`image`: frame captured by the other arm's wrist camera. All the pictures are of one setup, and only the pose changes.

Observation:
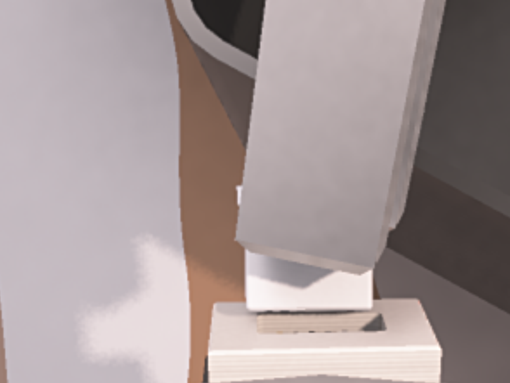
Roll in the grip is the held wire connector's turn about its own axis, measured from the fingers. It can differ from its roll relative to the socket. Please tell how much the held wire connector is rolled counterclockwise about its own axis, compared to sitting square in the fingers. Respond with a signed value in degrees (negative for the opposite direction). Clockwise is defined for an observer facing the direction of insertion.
11
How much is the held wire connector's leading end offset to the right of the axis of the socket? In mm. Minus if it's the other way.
-1.4
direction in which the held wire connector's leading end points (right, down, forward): [0.01, 1.00, 0.10]

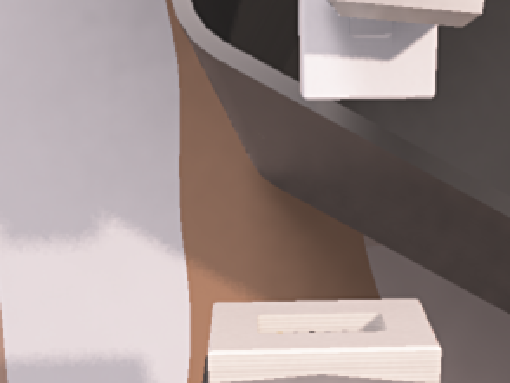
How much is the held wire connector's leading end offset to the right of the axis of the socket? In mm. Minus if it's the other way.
5.2
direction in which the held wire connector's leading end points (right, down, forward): [0.01, 0.90, 0.43]

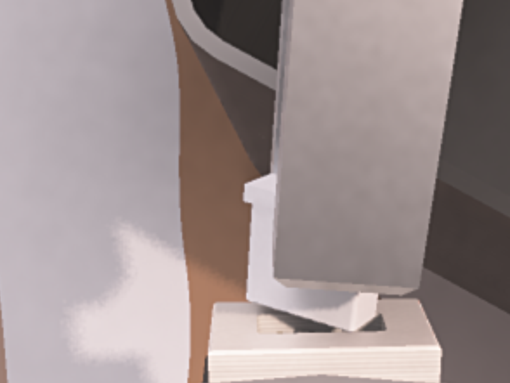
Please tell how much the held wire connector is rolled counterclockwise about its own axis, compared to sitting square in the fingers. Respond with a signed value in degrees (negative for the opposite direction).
-32
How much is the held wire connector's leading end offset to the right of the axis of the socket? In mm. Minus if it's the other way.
-1.2
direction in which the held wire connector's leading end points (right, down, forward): [-0.10, 0.85, 0.51]

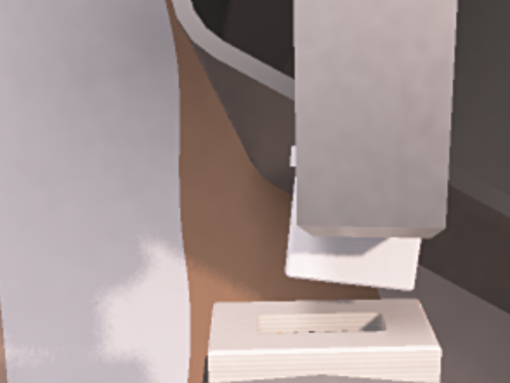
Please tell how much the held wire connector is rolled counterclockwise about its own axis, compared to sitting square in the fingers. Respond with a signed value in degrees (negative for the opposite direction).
6
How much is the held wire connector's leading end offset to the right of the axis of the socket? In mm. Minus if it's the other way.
3.3
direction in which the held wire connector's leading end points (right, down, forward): [-0.12, 0.94, 0.31]

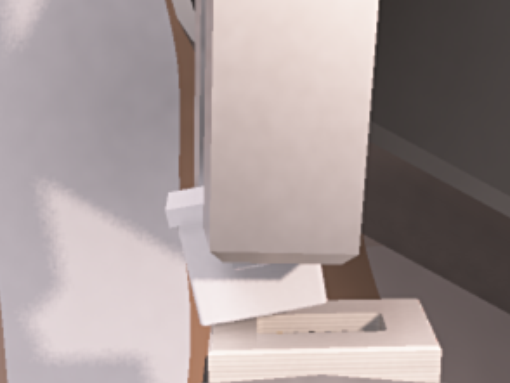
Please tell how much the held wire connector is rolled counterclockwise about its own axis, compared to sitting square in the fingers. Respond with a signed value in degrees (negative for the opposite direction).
-6
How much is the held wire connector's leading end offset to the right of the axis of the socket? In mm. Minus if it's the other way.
-6.8
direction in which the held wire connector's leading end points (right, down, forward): [0.16, 0.85, 0.50]

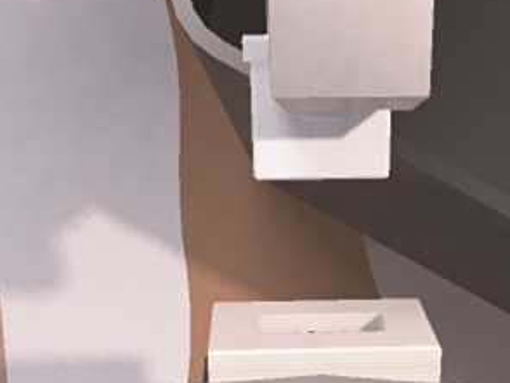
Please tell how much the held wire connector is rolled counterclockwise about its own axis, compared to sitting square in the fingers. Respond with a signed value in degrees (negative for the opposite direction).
0
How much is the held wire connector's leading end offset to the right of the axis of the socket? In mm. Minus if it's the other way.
0.0
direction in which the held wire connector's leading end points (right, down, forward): [0.00, 0.89, 0.45]

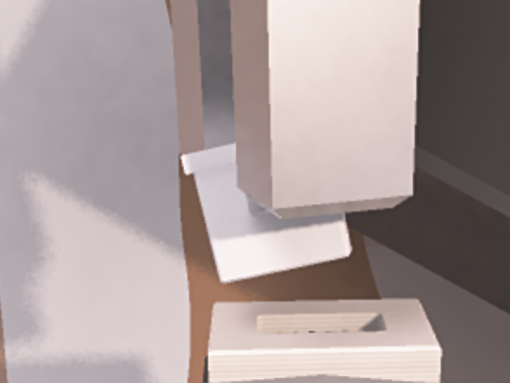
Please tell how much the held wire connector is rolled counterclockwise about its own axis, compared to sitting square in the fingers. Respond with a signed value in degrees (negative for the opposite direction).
-23
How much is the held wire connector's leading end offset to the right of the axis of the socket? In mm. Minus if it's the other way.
-3.9
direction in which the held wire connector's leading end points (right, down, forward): [0.22, 0.94, 0.28]

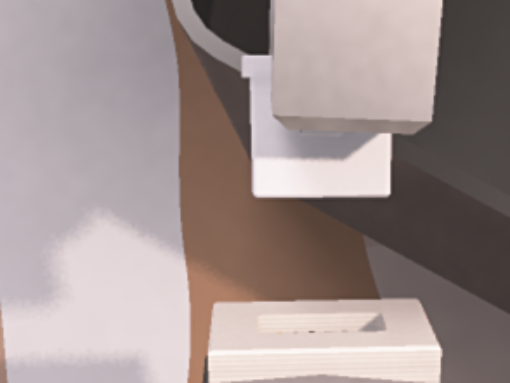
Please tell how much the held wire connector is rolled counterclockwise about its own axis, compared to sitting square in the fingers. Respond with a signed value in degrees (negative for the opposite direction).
-2
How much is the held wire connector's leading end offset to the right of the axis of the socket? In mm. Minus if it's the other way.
0.1
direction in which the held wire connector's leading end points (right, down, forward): [0.00, 0.93, 0.37]
